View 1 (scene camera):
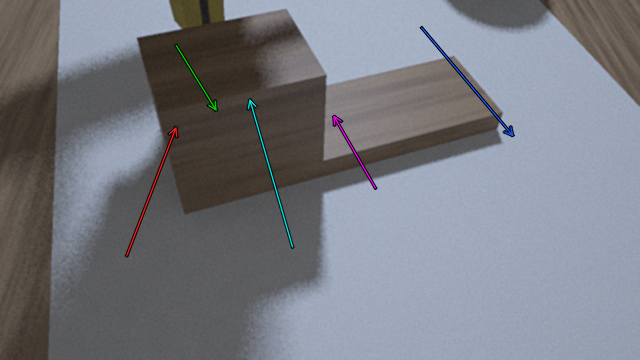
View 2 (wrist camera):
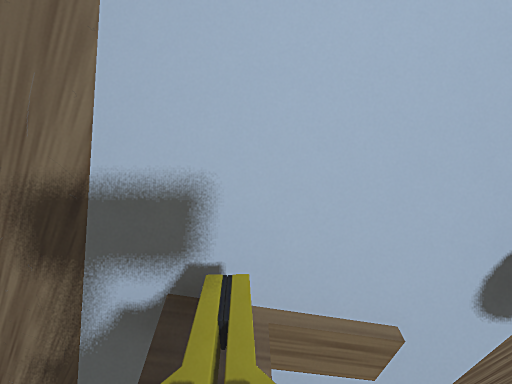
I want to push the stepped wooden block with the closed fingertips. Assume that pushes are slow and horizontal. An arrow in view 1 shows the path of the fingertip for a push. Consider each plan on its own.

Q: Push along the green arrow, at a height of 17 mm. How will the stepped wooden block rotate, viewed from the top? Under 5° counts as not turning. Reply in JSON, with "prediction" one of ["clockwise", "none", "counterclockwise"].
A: {"prediction": "counterclockwise"}

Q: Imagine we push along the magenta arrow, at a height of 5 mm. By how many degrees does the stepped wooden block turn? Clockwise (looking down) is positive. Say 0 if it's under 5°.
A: -31
